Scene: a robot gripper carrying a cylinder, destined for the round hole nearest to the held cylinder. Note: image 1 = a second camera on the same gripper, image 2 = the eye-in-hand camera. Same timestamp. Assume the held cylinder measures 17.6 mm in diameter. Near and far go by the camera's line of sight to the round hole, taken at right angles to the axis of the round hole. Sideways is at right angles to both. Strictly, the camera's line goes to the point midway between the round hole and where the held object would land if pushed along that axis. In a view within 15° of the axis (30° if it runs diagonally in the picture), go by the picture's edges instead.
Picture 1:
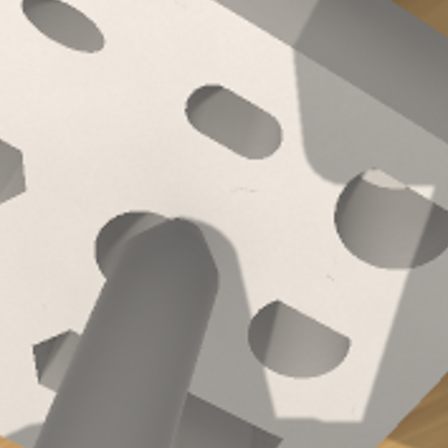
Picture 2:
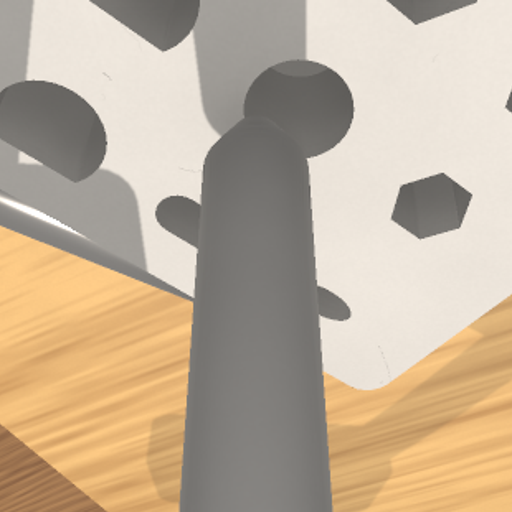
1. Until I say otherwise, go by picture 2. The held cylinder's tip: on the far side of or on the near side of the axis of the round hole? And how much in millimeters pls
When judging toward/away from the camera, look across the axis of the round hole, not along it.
far side, 4.5 mm

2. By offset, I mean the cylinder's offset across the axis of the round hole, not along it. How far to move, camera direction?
4.5 mm toward the camera.

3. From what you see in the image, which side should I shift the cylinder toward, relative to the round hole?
The right

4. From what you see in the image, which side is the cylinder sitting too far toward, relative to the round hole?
The left

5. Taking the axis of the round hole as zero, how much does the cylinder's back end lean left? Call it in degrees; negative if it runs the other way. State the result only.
-3

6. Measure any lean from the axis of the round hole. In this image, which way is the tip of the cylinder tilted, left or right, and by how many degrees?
Left, 3 degrees

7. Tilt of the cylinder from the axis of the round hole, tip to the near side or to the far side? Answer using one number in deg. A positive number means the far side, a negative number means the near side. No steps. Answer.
1

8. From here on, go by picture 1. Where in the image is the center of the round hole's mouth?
(145, 256)

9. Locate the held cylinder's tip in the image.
(180, 239)

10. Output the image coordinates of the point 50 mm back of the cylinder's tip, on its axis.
(105, 444)

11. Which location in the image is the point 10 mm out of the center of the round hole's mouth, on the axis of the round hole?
(134, 289)

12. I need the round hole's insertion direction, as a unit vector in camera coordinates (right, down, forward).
[0.00, -0.56, 0.83]

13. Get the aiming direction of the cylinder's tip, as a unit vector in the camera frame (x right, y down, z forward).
[0.04, -0.57, 0.82]

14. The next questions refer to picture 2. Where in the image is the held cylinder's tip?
(255, 138)

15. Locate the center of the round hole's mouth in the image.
(298, 111)

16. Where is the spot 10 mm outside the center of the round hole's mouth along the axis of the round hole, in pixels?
(297, 144)

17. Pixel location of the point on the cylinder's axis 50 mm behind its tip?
(255, 342)

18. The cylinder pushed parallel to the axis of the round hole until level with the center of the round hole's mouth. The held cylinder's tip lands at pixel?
(256, 132)

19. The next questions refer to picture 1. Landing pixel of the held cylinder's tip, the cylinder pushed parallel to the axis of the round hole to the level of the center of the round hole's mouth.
(181, 234)

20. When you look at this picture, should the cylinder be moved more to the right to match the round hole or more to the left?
left

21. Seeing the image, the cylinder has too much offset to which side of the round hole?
The right

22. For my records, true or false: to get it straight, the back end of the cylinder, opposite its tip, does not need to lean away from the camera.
True
